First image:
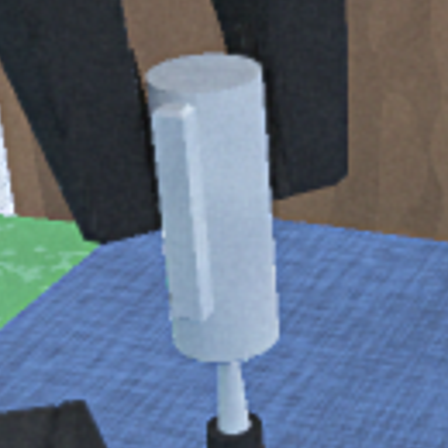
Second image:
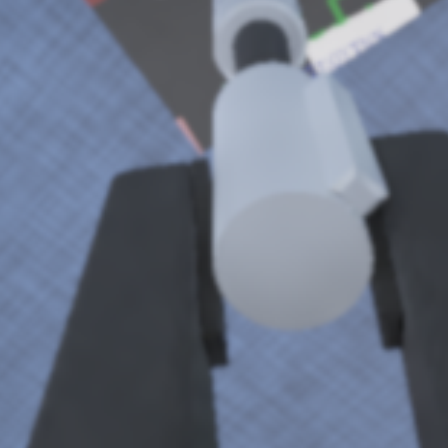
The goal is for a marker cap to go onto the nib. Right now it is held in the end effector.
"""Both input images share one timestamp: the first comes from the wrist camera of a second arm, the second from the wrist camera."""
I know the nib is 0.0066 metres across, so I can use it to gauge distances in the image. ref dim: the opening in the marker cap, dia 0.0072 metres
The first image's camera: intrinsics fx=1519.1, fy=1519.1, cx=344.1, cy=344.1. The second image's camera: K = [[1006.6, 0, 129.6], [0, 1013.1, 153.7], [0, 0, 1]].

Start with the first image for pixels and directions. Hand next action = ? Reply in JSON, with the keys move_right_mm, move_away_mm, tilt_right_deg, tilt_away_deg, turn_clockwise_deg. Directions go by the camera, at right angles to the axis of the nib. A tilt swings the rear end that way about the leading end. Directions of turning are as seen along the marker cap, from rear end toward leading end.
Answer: {"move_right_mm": 0.0, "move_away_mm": 0.0, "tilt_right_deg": 0, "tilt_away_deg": 0, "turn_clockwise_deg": 0}
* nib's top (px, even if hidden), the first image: [228, 358]
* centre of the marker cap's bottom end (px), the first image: [226, 338]
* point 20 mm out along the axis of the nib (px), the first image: [212, 177]
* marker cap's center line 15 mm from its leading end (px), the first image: [215, 202]
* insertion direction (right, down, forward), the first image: [0.04, 0.87, 0.49]
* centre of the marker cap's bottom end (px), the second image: [270, 116]
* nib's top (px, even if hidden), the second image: [269, 108]
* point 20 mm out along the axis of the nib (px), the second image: [282, 197]
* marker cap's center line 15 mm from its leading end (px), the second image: [280, 183]
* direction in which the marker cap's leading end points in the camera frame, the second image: [0.08, -0.39, 0.92]
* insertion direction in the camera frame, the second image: [0.08, -0.39, 0.92]
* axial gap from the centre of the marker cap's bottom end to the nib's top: 2.3 mm
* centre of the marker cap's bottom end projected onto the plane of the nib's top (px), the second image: [269, 108]
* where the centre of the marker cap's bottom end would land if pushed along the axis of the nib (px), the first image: [228, 358]
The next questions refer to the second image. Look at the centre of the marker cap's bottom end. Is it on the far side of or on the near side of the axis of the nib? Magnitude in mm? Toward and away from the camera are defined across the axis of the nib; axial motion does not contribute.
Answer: 0.0 mm
